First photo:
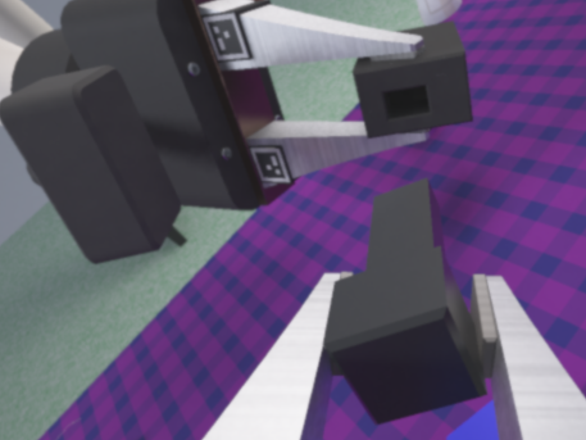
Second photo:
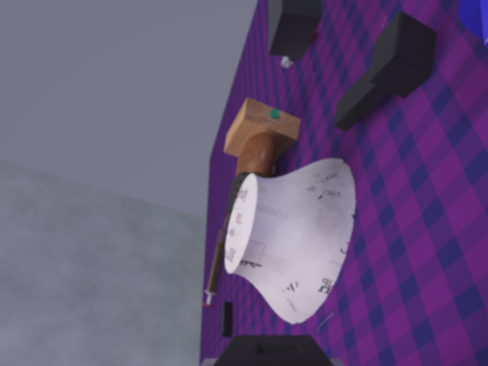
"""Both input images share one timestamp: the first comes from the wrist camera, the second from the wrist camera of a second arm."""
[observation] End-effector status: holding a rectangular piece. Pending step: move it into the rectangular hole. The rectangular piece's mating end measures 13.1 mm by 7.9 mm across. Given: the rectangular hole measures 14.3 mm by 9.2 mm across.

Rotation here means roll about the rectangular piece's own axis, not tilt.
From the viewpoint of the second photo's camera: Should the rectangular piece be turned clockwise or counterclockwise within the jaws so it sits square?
counterclockwise
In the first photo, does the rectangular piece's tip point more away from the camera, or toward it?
away
